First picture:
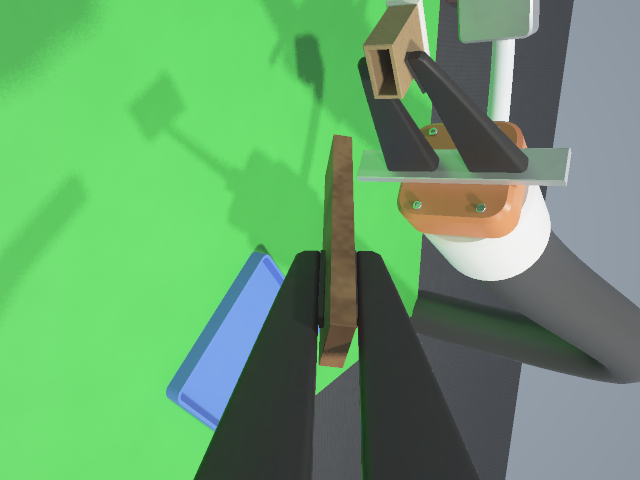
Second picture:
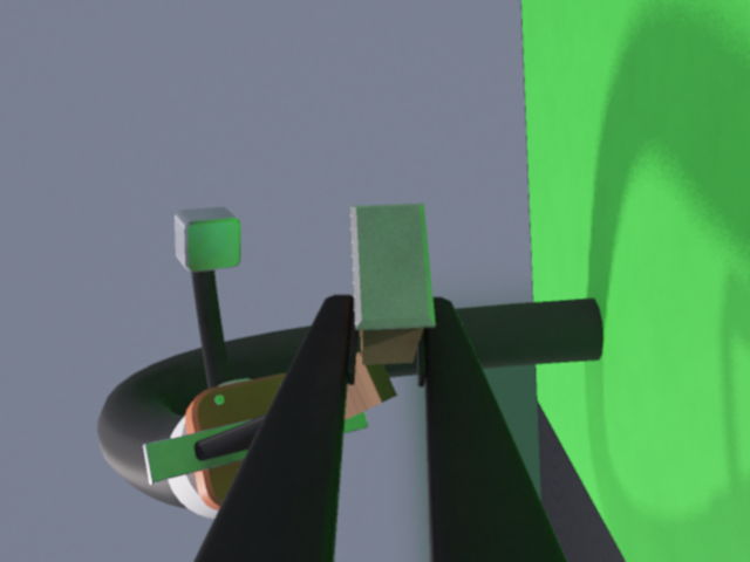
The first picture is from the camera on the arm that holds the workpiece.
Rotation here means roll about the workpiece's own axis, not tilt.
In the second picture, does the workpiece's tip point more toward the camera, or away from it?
toward
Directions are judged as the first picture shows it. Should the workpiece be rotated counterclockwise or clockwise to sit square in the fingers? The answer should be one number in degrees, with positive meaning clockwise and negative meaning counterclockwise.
-10
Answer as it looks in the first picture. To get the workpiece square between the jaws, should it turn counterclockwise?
yes
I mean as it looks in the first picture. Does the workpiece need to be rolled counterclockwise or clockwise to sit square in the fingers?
counterclockwise
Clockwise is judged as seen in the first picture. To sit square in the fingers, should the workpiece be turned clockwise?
no
